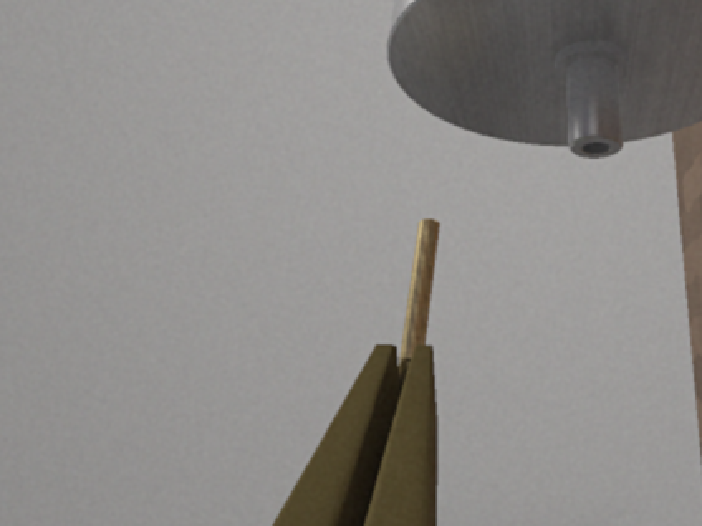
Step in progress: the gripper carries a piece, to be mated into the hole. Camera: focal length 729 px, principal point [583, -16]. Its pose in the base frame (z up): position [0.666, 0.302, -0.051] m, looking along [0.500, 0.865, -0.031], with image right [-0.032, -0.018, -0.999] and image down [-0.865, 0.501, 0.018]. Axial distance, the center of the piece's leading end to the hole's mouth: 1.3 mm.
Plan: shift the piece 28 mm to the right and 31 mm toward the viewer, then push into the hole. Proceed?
Not yet. Tilt the piece's rear end 2° to the right, pivoting on its leading end. Then make that move, and slide it straight in.

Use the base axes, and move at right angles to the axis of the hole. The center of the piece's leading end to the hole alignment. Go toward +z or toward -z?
-z

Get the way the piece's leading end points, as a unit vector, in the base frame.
[0.99, 0.12, -0.04]

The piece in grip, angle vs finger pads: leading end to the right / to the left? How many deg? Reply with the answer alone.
1° left

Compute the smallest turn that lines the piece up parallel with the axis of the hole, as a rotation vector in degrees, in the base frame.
[0, -2, -1]

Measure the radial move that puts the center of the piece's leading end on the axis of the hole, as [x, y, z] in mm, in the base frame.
[3.0, -28.0, -30.2]

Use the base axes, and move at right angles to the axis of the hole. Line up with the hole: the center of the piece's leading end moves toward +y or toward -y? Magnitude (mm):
28 mm -y
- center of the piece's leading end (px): [429, 221]
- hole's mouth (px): [595, 148]
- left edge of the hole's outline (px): [581, 148]
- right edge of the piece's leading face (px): [440, 221]
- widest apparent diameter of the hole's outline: 29 px
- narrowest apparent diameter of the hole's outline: 12 px
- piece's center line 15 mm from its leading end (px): [418, 307]
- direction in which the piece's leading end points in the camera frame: [0.01, -0.80, 0.60]
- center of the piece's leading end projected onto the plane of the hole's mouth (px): [430, 214]
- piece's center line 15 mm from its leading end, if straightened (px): [421, 307]
